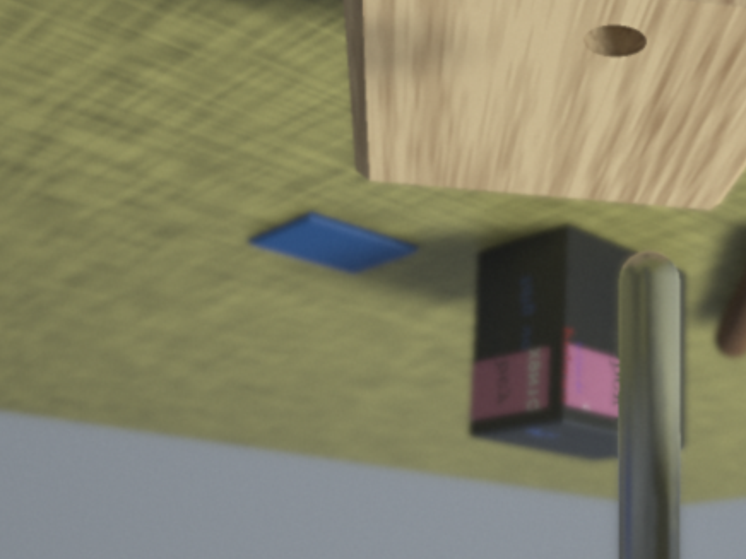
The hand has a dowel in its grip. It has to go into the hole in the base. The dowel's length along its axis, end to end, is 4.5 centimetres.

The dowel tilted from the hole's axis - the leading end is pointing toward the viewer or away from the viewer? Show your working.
If it were straight, the dowel would be seen about 70° from end-on
It's seen about 77° from end-on
Its tail end leans 77 - 70 = 7° away from the viewer, so its leading end points toward the viewer
Answer: toward
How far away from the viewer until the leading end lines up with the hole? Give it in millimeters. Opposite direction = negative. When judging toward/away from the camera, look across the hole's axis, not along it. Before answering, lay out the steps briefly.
Leading end at [649, 251], hole at [615, 41]
Gap along the axis ≈ 19.9 mm
Pushed straight in, it lands at [650, 43]
Its miss has a component of 1.6 px away from the viewer
Scale that way ≈ 5.64 px/mm
Offset = 1.6 / 5.64 = 0.3 mm
Answer: -0.3
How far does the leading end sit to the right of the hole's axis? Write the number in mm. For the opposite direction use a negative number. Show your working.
Leading end at [649, 251], hole at [615, 41]
Gap along the axis ≈ 19.9 mm
Pushed straight in, it lands at [650, 43]
Its miss has a component of 35.5 px to the right
Scale that way ≈ 11.09 px/mm
Offset = 35.5 / 11.09 = 3.2 mm
Answer: 3.2
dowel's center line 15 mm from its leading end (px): [649, 427]
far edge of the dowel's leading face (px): [649, 254]
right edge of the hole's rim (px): [646, 41]
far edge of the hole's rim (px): [615, 57]
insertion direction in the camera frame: [0.01, -0.96, 0.28]
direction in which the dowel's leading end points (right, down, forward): [0.00, -0.99, 0.16]
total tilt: 7°
